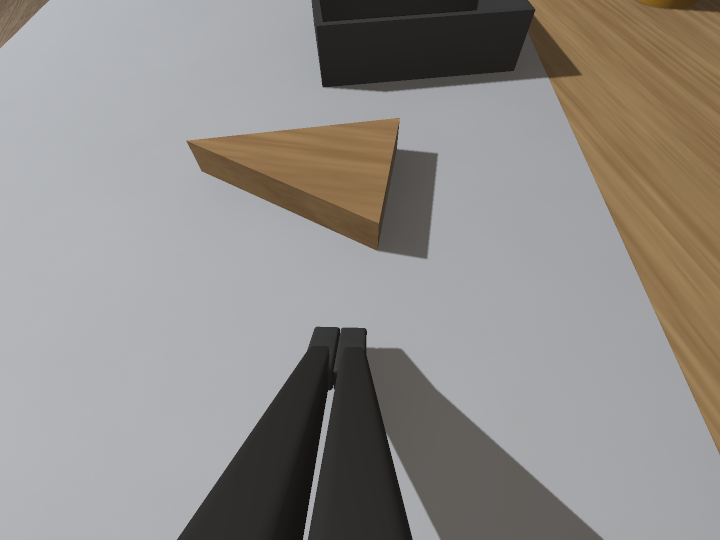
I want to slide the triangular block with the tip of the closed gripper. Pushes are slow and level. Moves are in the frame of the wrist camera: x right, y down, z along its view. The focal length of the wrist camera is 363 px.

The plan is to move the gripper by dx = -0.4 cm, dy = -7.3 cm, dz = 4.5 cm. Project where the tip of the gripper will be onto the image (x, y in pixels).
(336, 172)

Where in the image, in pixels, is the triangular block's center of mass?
(321, 172)

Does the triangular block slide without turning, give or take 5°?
No.

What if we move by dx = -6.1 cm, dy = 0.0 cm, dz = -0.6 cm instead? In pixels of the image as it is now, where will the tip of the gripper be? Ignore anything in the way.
(166, 339)

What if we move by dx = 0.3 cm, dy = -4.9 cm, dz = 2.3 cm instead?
(349, 212)
